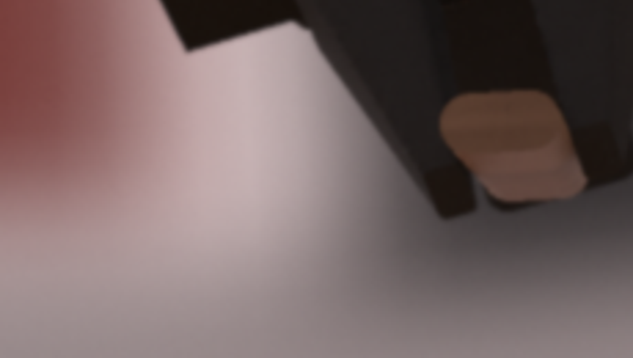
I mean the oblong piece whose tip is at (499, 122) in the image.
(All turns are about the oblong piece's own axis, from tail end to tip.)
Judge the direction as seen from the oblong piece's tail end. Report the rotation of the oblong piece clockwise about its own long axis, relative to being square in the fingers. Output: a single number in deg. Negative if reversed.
-13
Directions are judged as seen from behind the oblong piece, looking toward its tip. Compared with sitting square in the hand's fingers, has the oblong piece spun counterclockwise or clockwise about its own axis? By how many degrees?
Counterclockwise, 13°
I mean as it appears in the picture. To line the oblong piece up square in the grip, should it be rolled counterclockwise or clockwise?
Counterclockwise
